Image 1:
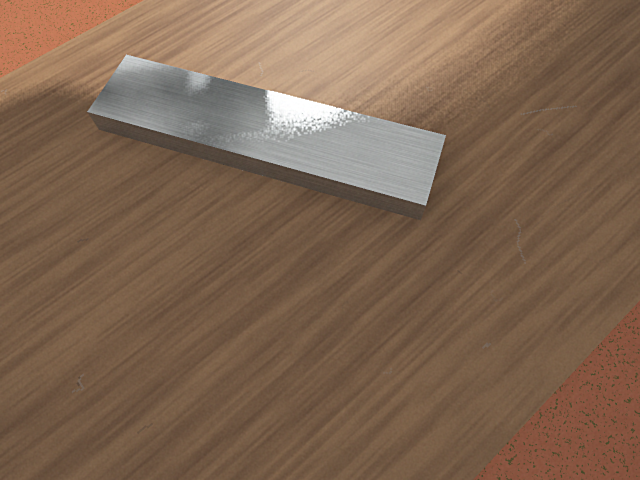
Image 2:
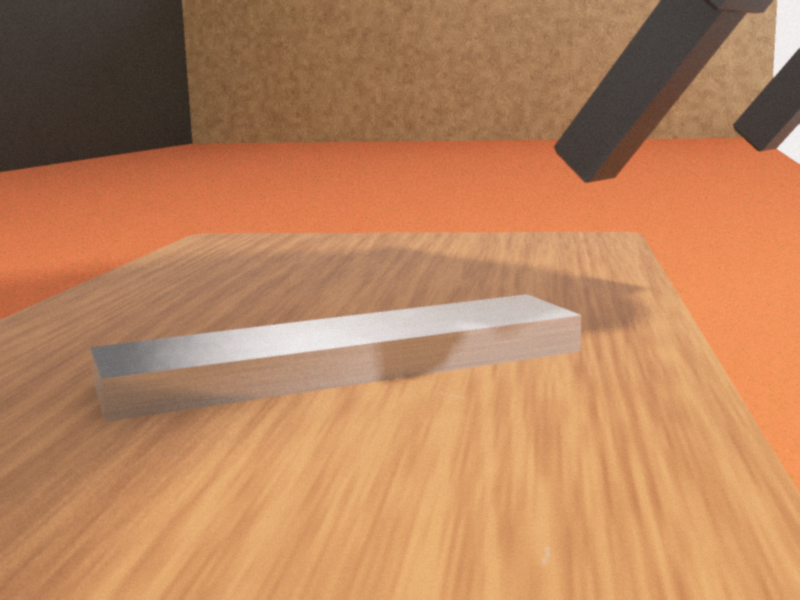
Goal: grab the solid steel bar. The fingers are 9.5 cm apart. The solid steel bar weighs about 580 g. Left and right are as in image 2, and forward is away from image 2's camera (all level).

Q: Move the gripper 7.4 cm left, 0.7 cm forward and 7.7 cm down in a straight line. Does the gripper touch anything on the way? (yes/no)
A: yes
